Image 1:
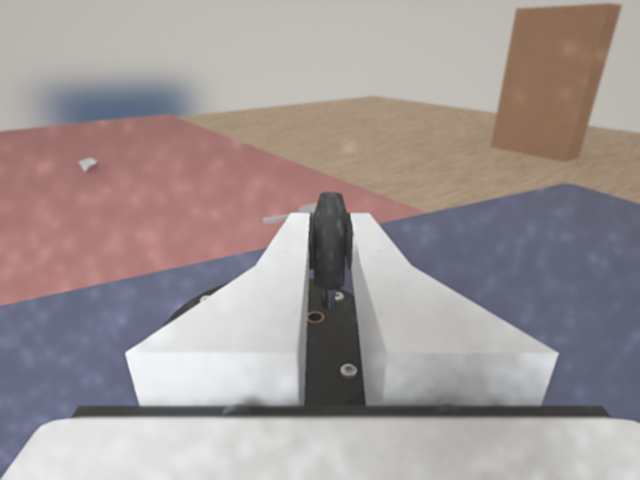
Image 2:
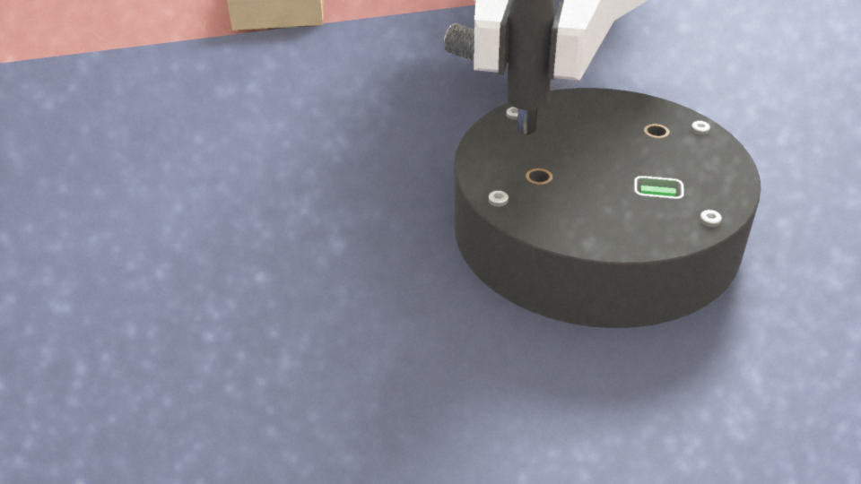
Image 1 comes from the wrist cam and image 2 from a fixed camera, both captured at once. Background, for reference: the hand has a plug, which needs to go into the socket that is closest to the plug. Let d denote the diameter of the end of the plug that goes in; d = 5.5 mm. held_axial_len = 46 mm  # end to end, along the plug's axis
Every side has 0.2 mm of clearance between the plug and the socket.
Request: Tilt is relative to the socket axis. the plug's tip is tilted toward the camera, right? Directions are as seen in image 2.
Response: no

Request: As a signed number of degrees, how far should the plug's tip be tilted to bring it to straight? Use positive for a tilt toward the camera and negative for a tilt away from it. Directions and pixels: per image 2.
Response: +2°

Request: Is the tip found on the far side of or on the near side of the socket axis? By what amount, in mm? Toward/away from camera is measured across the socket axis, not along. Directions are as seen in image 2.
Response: far side, 8 mm

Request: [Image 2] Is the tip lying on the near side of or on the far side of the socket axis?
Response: far side
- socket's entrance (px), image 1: x=315, y=317
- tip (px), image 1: x=328, y=306
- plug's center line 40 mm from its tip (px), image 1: x=330, y=210
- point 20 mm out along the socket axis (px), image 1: x=314, y=275
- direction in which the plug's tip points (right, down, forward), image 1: [-0.01, 0.91, 0.41]
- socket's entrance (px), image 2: x=539, y=176
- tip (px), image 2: x=526, y=130
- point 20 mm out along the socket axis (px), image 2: x=543, y=117
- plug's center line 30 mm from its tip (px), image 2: x=530, y=37
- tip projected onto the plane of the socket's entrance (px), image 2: x=524, y=160
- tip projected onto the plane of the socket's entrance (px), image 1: x=328, y=328
